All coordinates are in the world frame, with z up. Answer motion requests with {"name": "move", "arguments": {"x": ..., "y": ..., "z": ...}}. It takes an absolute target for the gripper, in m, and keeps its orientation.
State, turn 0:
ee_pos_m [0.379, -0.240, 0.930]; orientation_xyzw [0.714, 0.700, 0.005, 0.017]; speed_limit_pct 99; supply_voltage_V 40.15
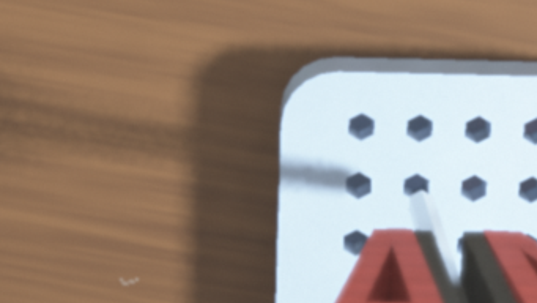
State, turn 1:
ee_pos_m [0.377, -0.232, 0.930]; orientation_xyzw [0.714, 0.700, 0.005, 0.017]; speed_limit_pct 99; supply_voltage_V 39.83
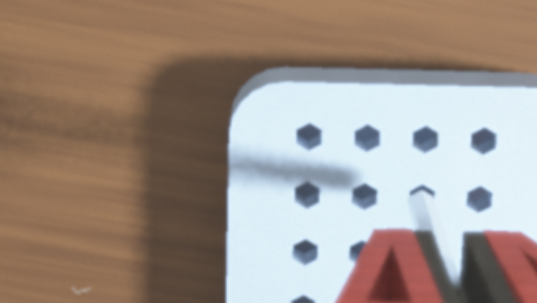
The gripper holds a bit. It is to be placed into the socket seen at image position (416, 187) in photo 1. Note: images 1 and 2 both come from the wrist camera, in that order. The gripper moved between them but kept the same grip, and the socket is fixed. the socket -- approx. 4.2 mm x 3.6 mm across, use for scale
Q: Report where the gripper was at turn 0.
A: [0.379, -0.240, 0.930]

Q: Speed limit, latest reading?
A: 99%

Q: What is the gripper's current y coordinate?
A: -0.232

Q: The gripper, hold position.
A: {"name": "move", "arguments": {"x": 0.377, "y": -0.232, "z": 0.930}}
